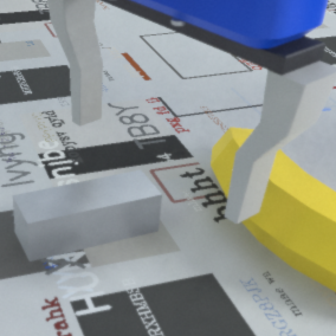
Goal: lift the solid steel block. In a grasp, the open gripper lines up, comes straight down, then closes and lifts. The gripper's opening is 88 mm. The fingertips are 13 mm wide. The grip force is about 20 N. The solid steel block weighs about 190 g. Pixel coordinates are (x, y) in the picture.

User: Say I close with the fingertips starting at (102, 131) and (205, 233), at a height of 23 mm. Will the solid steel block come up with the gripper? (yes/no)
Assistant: no
